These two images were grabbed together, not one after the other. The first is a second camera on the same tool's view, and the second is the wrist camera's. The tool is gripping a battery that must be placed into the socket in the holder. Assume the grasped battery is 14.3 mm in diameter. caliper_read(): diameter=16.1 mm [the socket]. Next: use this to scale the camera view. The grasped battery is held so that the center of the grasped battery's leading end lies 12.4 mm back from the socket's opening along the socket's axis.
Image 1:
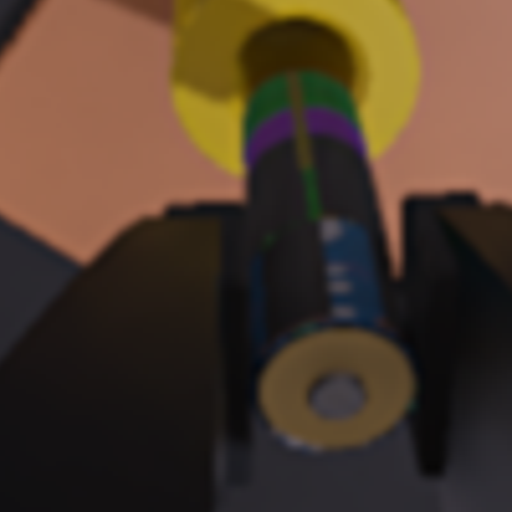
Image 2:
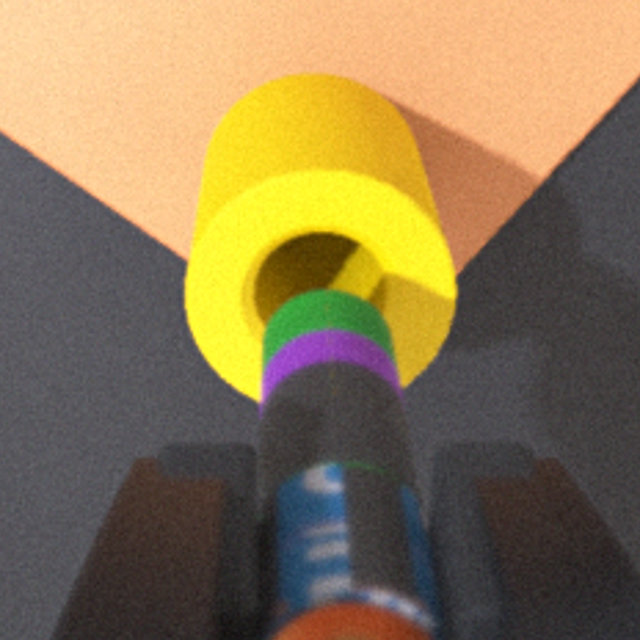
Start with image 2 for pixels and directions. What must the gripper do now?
It's lined up and straight, so guide it straight in.
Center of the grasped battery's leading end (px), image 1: (300, 125)
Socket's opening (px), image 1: (295, 78)
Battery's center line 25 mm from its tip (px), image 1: (316, 236)
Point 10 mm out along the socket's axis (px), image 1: (301, 113)
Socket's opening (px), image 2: (320, 299)
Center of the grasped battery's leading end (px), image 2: (326, 347)
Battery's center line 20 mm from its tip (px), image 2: (334, 447)
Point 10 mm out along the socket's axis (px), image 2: (323, 338)
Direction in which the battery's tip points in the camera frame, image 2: [0.00, -0.43, 0.90]
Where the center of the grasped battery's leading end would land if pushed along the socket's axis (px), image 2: (323, 297)
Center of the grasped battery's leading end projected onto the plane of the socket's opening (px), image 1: (293, 81)
